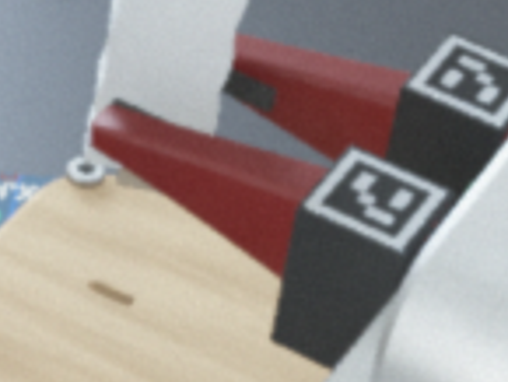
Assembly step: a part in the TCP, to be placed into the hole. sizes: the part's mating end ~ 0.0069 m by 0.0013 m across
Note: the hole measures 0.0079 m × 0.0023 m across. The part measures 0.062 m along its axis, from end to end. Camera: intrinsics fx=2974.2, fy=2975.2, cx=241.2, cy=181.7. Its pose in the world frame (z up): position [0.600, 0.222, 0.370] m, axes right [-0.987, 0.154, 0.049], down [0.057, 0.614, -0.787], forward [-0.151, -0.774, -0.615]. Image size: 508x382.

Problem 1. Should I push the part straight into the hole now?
Not yet. Swing the part's back end 4 deg left and 3 deg away from the camera, pivoting on its tip. Roll it 26 deg clockwise, as seen from its back end. Move the part 1.8 mm left and 3.2 mm away from the camera. Then push it straight in.

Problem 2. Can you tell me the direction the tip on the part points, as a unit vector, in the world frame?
[0.12, -0.11, -0.99]

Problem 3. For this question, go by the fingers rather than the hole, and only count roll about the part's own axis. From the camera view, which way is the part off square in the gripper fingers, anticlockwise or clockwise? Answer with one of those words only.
anticlockwise

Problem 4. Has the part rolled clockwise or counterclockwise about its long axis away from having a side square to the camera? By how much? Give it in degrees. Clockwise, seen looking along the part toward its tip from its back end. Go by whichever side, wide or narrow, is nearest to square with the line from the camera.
Hard to tell from this view: probably between 2 deg clockwise and 27 deg counterclockwise. I'd look again from closer, or from another side.

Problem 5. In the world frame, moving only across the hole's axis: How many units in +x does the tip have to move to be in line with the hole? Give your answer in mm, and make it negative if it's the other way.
+1.1

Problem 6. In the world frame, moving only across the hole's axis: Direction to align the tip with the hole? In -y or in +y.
-y

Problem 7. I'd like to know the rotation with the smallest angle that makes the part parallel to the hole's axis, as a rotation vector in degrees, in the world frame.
[3, 3, 0]

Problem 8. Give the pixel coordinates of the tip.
[137, 186]

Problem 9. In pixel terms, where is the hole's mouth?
[111, 292]

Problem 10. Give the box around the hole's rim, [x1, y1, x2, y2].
[89, 280, 133, 304]

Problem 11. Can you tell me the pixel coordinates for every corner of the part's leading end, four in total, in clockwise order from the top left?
[116, 179], [159, 187], [158, 193], [115, 185]

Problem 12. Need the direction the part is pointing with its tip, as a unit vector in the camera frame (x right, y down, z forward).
[-0.18, 0.71, 0.68]

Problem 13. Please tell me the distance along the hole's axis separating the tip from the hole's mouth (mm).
25.8

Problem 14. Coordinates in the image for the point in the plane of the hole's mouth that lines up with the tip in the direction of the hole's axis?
[120, 307]

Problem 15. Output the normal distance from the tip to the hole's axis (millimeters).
3.7
